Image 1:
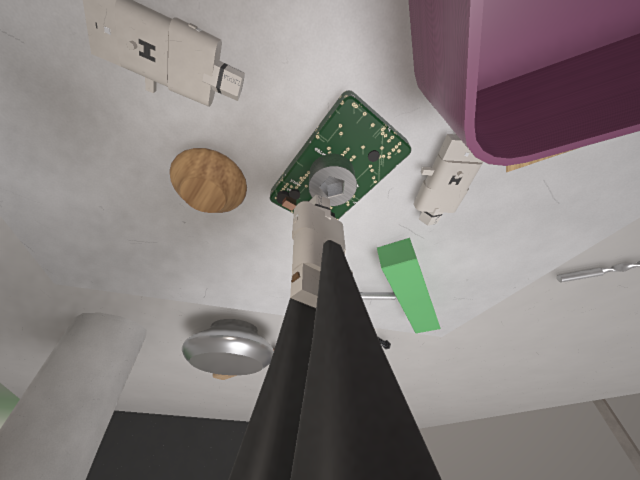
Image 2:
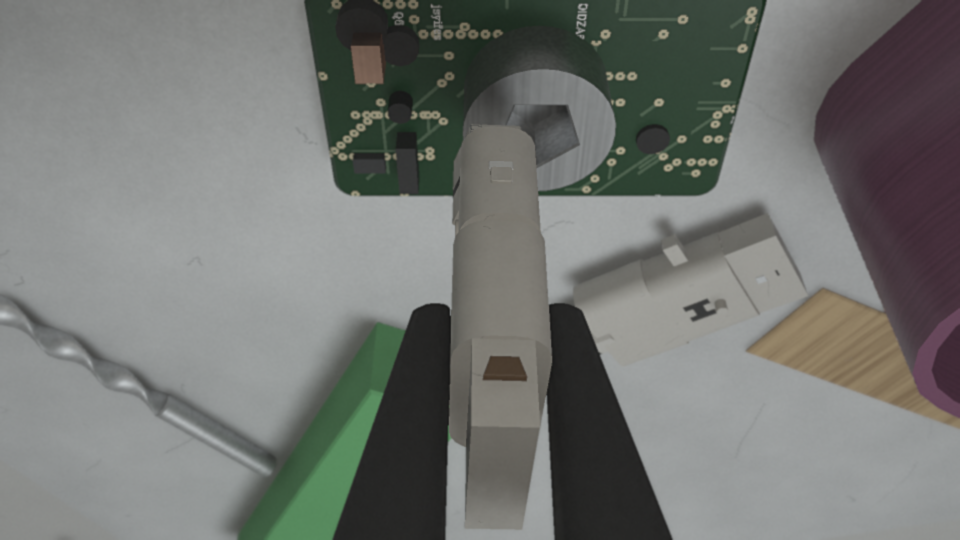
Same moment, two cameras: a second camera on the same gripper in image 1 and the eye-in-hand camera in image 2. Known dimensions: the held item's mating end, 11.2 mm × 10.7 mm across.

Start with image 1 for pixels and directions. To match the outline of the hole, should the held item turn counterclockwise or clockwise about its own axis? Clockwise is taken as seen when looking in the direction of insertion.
Counterclockwise
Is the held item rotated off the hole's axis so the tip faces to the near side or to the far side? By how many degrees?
0.0°
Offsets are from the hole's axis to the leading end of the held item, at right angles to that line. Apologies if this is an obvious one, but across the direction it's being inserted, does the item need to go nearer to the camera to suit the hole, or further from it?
nearer
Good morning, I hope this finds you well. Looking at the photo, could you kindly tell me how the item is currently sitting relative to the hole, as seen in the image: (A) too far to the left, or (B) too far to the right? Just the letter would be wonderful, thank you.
A
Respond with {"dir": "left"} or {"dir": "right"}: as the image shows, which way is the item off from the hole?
{"dir": "left"}
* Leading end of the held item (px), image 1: x=319, y=203
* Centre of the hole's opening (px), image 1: x=332, y=187
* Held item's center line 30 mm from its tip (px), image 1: x=319, y=252
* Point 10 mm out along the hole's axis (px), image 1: x=333, y=200
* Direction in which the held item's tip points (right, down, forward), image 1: [0.00, -0.73, 0.68]
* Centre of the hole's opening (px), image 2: x=539, y=134
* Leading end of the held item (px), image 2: x=493, y=150
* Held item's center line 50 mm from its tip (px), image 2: x=498, y=459
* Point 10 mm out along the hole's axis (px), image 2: x=542, y=177
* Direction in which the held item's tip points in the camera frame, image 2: [0.00, -0.73, 0.68]
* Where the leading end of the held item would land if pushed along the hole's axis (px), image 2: x=492, y=117
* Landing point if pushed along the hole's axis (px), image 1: x=318, y=193
